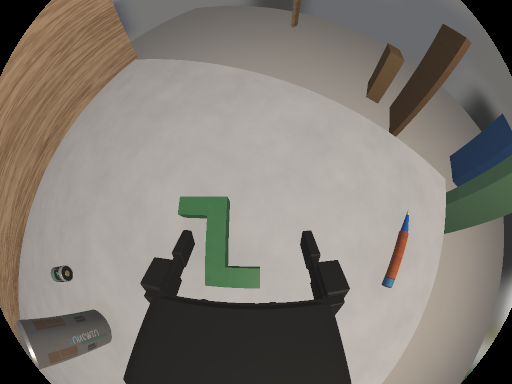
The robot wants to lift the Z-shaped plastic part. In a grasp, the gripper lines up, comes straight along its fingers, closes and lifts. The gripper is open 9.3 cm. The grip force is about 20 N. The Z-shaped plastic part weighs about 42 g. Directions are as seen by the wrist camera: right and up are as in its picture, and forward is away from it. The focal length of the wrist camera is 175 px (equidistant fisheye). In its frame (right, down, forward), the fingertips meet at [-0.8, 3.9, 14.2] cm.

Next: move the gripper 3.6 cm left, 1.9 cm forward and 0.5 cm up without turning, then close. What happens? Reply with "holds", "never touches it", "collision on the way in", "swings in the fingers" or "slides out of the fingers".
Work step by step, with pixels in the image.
Open fingertips: [168, 225] and [258, 228]
Their height above the table: 1.0 cm
Way in: clear.
The fingers overlap it by 1.6 cm from their tips.
Width at the pads: 1.9 cm
Once gripped, the pads press on it head-on.
Weight: about 42 g
Center of mass: [217, 241]
The pads can hold that.
Answer: holds
